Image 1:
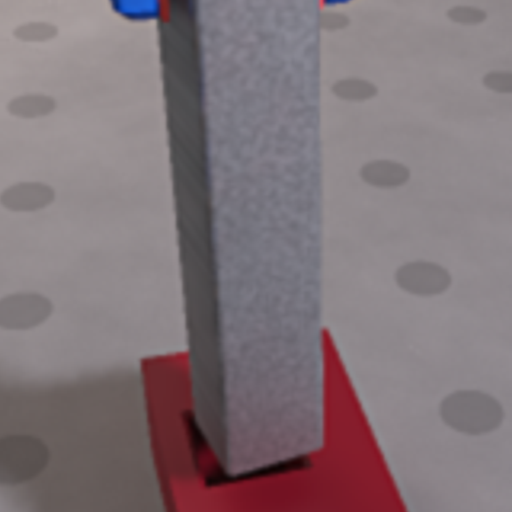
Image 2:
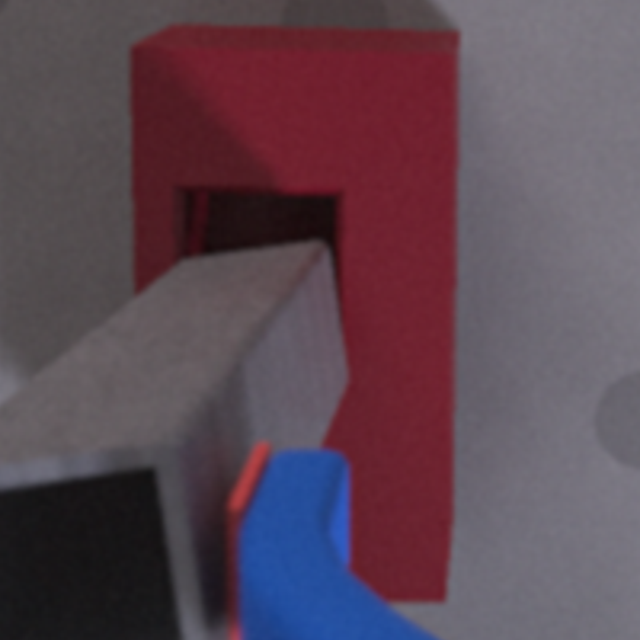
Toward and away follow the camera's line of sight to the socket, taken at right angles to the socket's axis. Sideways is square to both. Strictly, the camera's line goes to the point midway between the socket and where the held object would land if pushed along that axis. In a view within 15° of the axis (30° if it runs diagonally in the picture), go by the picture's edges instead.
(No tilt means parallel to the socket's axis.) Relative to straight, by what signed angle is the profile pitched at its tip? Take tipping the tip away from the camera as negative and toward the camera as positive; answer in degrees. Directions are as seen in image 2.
-5°
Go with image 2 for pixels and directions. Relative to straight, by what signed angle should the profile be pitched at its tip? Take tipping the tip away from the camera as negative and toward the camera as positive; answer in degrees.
+5°
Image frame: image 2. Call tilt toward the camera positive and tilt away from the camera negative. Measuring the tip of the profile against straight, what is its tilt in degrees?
-5°
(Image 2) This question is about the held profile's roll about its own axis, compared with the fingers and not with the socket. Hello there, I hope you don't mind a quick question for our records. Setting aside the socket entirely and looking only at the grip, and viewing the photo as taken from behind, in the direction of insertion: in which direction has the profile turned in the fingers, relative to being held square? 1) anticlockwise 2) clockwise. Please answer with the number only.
1
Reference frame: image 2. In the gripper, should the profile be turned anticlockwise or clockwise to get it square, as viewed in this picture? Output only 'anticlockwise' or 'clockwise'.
clockwise
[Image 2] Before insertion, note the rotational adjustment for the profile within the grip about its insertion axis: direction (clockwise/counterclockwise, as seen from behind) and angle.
Clockwise, 9°
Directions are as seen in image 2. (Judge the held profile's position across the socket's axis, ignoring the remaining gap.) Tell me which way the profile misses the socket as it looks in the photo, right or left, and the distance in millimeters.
Right, 4.1 millimeters
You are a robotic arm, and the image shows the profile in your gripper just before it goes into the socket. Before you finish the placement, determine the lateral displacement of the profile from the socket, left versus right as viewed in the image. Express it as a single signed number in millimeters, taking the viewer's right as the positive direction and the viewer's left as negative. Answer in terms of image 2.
+4.1 mm
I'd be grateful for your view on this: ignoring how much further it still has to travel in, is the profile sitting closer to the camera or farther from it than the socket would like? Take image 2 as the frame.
farther
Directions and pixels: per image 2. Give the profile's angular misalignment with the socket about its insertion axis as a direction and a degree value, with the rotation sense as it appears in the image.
anticlockwise 9 deg
